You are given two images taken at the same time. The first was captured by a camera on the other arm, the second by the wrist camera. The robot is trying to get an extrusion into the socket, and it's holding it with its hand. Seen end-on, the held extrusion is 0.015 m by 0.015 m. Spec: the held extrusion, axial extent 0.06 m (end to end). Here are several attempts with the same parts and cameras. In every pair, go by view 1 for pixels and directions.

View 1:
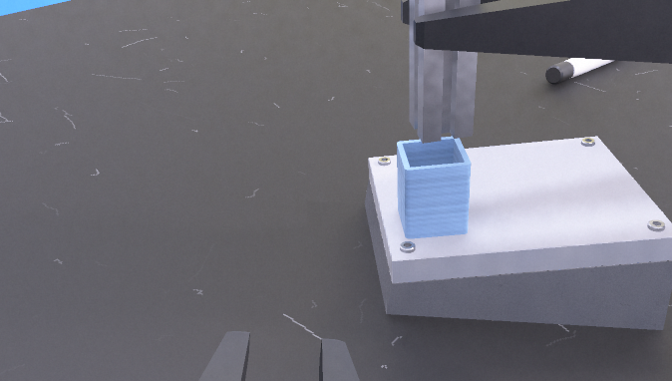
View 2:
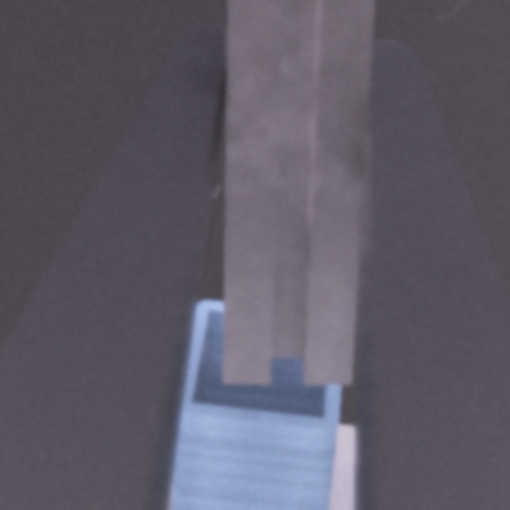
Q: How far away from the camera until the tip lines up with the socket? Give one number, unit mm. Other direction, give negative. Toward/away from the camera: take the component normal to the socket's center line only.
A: -2.9
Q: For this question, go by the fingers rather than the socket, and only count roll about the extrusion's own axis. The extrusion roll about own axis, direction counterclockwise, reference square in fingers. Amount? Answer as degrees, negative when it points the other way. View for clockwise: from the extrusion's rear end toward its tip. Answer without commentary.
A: 4.4
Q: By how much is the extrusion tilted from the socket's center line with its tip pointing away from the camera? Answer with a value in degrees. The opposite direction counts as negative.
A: 2.2
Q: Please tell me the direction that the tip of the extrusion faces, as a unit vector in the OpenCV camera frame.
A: [0.11, 0.81, 0.58]

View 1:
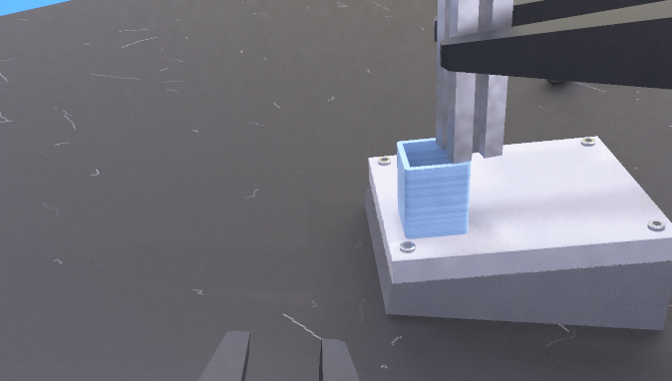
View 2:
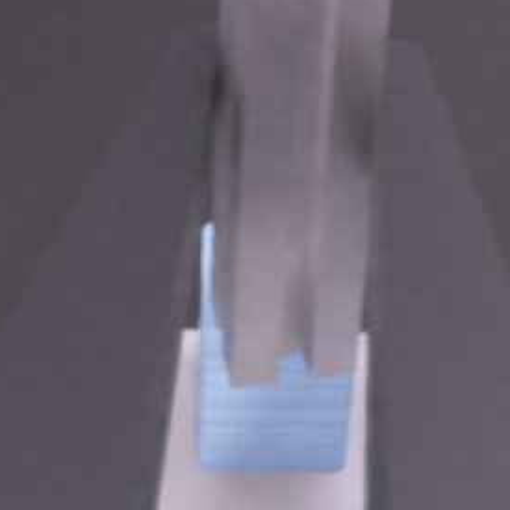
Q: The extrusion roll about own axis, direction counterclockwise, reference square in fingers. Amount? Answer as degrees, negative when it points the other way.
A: 15.3
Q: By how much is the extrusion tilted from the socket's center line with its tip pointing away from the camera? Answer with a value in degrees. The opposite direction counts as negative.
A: 0.5
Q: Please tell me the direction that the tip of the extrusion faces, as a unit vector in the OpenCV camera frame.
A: [0.11, 0.83, 0.55]

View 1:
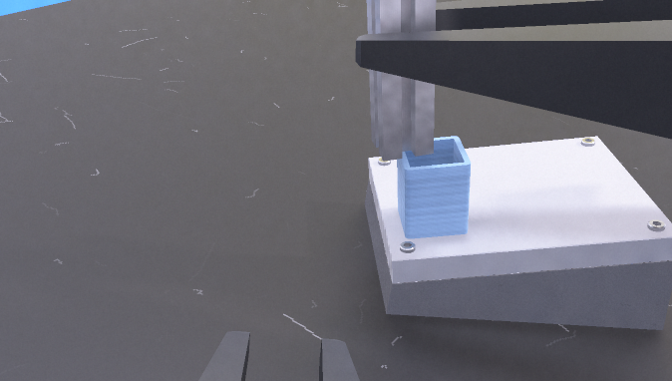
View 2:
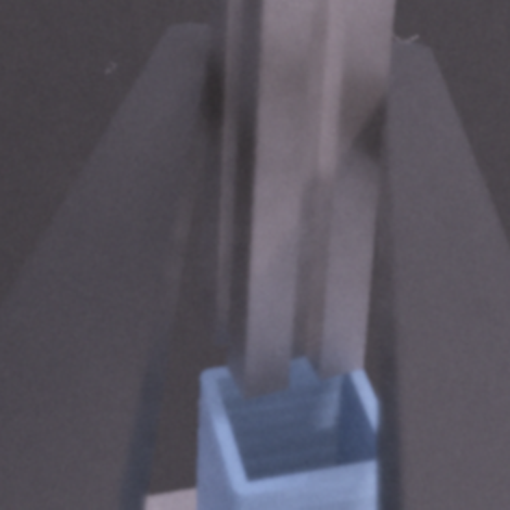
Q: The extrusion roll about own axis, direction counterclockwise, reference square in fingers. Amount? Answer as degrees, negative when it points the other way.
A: 25.6
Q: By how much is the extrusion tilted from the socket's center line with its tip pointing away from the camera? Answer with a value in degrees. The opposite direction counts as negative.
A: -0.1
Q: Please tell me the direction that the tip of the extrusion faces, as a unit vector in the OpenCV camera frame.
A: [0.11, 0.83, 0.55]

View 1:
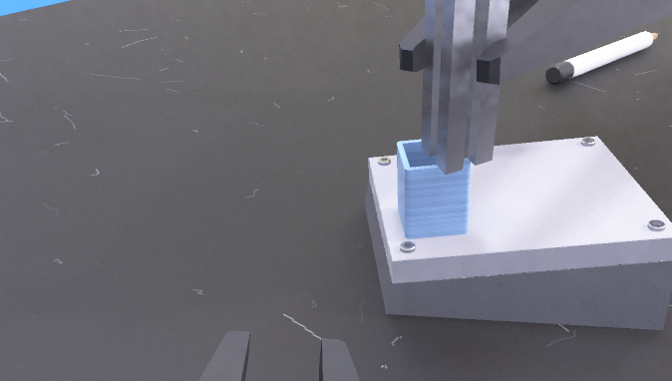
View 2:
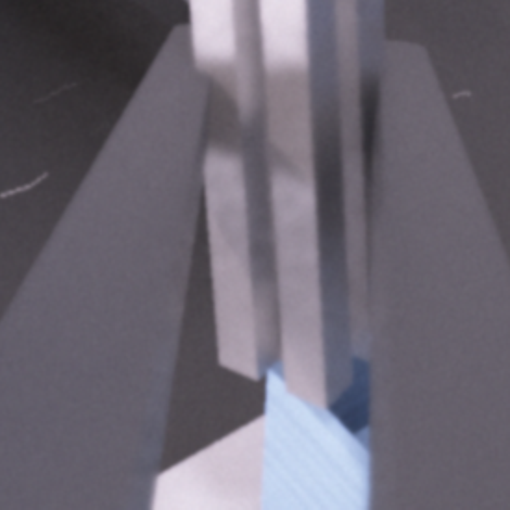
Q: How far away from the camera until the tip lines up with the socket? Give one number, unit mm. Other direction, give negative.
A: 5.2
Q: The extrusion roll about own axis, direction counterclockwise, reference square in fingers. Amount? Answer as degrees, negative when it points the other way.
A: -32.4
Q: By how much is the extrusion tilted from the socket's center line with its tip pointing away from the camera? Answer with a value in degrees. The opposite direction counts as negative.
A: 9.6
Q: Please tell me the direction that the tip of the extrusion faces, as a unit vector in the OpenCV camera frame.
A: [0.12, 0.73, 0.68]

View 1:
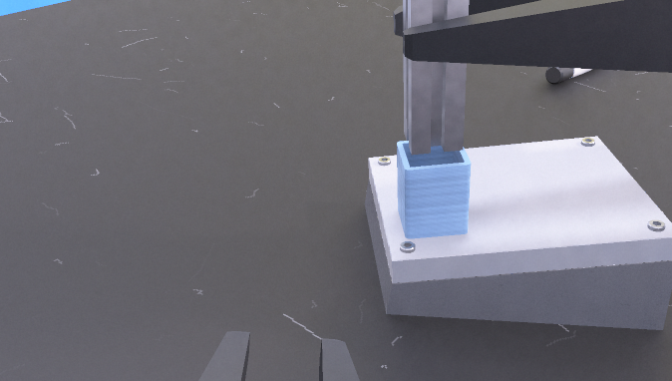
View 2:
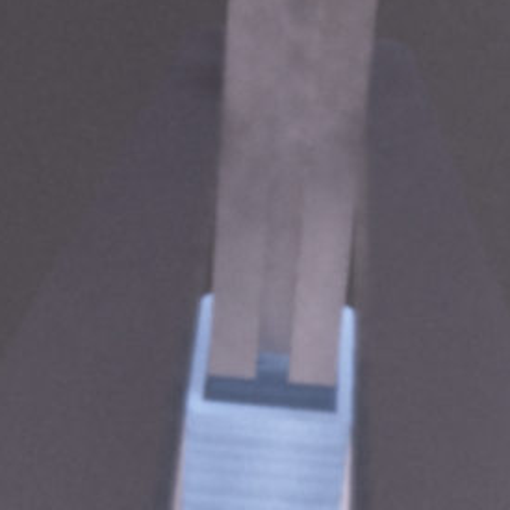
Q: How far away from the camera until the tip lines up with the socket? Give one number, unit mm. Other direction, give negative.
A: 0.0
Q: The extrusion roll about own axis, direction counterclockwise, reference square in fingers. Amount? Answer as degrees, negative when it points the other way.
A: 0.0
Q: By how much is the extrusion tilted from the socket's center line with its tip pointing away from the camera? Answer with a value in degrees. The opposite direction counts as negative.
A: 0.0
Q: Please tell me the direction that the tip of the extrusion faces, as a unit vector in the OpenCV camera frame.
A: [0.11, 0.83, 0.55]
